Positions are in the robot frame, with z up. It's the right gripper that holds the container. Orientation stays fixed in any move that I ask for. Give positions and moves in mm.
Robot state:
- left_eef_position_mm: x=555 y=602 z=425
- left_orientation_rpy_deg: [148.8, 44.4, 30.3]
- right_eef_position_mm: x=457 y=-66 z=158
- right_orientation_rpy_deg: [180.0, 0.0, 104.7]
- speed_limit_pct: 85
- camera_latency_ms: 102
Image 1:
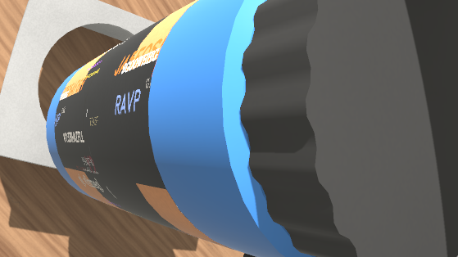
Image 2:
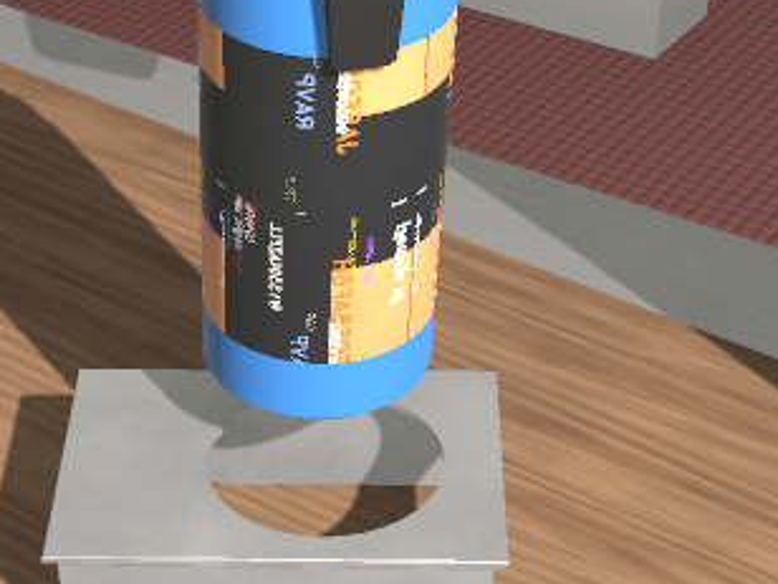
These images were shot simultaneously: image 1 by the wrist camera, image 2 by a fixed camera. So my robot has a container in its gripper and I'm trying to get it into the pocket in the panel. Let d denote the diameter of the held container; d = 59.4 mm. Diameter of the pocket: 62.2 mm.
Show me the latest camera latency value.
102 ms
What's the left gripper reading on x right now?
555 mm
